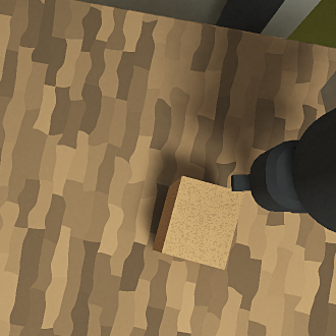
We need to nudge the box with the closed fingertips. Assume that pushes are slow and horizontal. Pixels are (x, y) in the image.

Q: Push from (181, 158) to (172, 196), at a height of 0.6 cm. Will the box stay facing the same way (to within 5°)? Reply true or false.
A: false
